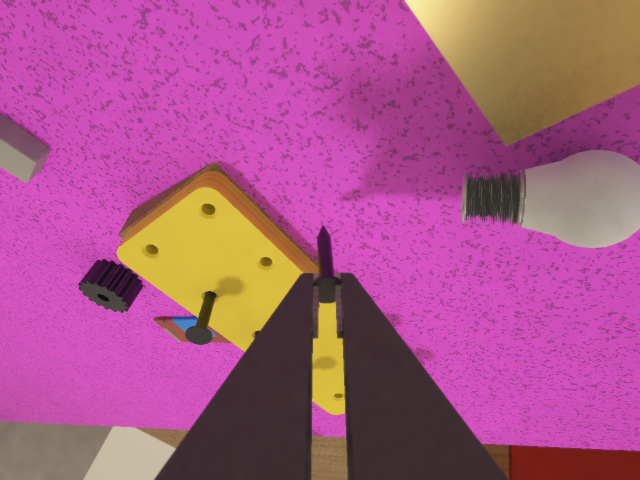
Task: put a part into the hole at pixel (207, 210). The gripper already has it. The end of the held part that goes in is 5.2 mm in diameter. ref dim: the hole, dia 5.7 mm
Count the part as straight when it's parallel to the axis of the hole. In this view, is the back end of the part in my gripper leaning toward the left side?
No
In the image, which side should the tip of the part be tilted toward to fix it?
Right
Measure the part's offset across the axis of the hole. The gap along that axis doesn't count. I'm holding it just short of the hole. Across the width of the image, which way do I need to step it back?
To the left.
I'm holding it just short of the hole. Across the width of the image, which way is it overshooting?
To the right.
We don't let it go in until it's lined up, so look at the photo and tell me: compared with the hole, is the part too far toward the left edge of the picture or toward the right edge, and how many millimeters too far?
Toward the right edge, 44.5 mm
